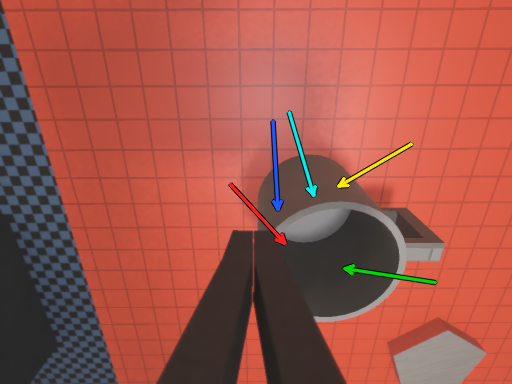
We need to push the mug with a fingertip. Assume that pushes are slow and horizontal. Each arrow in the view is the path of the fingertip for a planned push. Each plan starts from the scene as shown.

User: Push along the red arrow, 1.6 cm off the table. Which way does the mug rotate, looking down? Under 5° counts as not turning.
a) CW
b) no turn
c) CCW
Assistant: c

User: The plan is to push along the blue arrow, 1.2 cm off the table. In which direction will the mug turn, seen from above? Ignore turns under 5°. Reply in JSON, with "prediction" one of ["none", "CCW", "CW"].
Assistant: {"prediction": "CCW"}
